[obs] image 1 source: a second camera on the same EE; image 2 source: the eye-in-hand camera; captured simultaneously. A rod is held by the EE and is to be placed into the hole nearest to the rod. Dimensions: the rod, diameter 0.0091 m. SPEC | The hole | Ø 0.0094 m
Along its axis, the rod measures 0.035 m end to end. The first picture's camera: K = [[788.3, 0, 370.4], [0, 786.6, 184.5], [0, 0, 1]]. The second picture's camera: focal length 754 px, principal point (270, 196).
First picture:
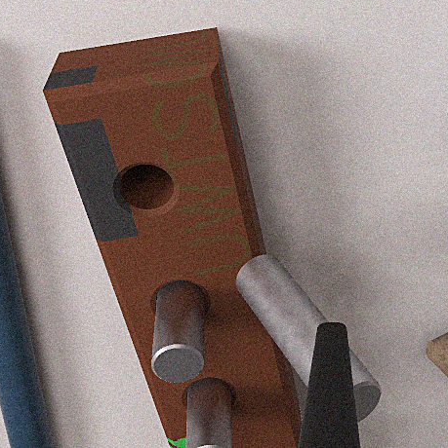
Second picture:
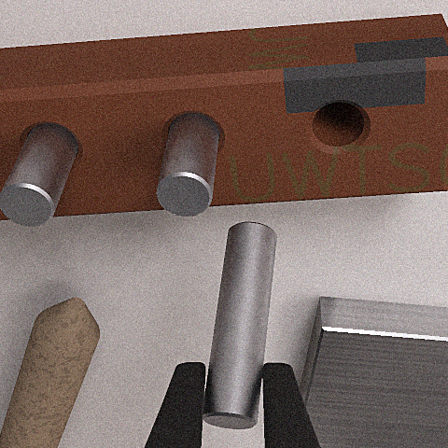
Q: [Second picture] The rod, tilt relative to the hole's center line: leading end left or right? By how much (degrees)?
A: 7 degrees right
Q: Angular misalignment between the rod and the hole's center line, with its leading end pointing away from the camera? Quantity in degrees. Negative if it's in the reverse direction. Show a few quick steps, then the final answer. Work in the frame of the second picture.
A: If it were straight, the rod would be seen about 40° from end-on
It's seen about 63° from end-on
Its rear end leans 63 - 40 = 23° away from the camera, so its leading end points towards the camera
Answer: -23
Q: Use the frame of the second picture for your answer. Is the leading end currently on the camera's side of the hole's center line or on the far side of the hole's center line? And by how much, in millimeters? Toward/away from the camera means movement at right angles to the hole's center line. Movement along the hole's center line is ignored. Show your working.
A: The second picture: leading end at (252, 232), hole at (338, 127)
The first picture: leading end at (257, 273), hole at (146, 190)
Let g be the gap along the axis, d the offset away from the second picture's camera, and s the offset to the right in the second picture
s ≈ -16.3 mm
In the second picture it looks 16.9 mm out along the axis: 0.53 g + 0.84 d + 0.1 s = 16.9
In the first picture it looks 12.7 mm out along the axis: 0.51 g - 0.27 d - 0.81 s = 12.7
Solving: g = 8.0 mm, d = 17.0 mm
Answer: 17.0 mm to the far side
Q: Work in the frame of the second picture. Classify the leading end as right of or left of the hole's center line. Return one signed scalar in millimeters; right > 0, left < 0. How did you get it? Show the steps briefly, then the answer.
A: Leading end at (252, 232), hole at (338, 127)
Gap along the axis ≈ 7.9 mm
Pushed straight in, it lands at (253, 206)
Its miss has a component of 87.7 px left
Scale that way ≈ 5.39 px/mm
Offset = 87.7 / 5.39 = 16.3 mm
Answer: -16.3
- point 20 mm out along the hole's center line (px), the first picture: (138, 255)
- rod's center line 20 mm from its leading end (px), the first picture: (310, 343)
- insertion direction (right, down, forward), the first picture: [-0.17, -0.50, 0.85]
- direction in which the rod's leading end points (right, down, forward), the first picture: [-0.54, -0.50, 0.68]
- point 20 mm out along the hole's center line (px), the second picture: (347, 195)
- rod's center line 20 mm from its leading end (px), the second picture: (239, 335)
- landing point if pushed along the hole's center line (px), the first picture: (255, 248)
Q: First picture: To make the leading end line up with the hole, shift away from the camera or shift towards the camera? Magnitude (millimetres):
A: 12.8 mm towards
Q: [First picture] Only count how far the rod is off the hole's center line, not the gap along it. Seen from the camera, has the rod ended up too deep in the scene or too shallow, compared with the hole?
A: Too deep
